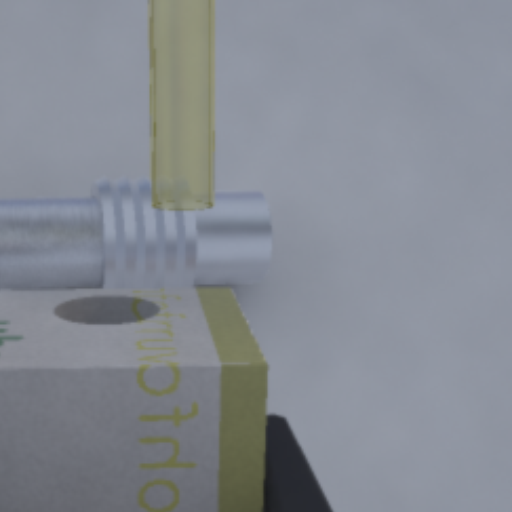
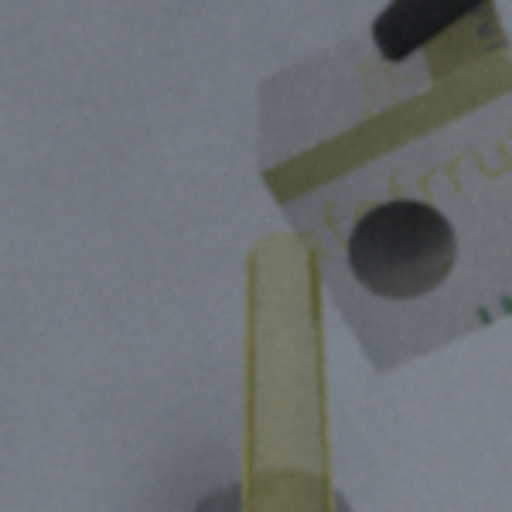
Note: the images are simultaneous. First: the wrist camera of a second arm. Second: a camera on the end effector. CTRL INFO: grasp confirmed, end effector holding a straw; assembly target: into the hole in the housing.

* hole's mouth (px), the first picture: (106, 309)
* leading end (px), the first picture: (182, 205)
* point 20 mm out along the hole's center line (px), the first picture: (104, 176)
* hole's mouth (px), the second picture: (402, 250)
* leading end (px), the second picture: (282, 264)
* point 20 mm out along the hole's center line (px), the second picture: (413, 317)
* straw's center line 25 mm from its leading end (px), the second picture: (285, 360)
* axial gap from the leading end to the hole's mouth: 13 mm
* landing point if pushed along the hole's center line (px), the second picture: (281, 221)
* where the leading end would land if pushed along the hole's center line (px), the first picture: (182, 286)
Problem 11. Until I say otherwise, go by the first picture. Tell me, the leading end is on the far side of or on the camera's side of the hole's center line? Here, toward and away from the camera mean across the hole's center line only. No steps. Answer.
far side
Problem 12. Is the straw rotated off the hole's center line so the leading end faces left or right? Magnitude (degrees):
1° right
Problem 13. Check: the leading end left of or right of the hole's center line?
right
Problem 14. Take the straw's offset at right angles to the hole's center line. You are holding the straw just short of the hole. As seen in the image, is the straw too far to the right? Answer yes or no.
Yes
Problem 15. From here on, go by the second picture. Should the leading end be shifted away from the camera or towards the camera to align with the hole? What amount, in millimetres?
6 mm away
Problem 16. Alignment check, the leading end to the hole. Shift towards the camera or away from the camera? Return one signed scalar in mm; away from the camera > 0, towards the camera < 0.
+6
